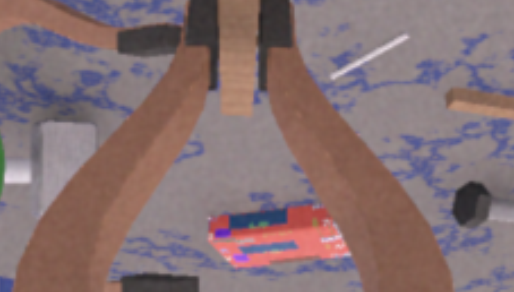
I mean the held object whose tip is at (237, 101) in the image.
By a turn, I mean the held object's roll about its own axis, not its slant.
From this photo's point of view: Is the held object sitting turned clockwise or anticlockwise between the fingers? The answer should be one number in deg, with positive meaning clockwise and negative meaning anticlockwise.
2
